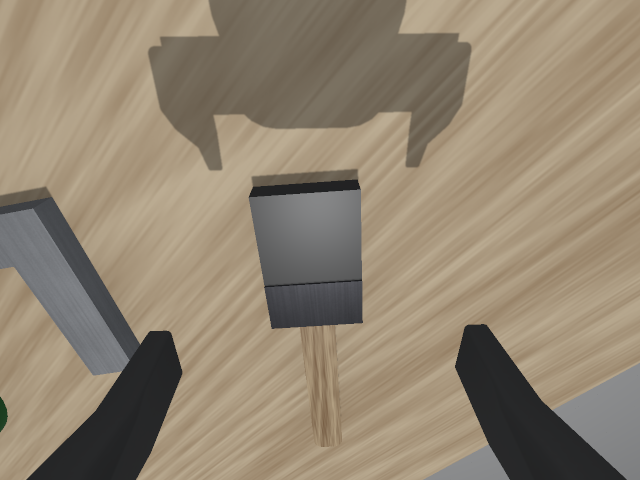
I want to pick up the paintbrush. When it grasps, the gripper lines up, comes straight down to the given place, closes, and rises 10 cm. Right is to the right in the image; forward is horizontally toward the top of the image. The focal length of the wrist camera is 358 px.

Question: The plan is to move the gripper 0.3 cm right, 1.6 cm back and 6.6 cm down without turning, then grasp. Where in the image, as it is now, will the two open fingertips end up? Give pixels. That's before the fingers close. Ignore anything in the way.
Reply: (238, 267) and (406, 263)

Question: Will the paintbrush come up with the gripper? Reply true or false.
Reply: false
